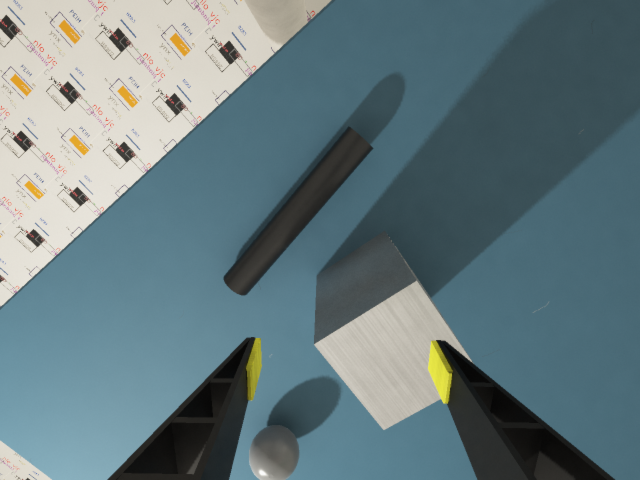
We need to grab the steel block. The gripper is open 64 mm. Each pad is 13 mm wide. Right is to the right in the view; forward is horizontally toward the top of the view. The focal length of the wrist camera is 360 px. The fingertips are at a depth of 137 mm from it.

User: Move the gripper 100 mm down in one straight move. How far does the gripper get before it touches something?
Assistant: About 51 mm

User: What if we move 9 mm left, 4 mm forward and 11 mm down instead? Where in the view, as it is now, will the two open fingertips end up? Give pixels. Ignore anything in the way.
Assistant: (242, 328) and (400, 330)

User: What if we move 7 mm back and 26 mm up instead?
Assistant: (249, 418) and (450, 421)
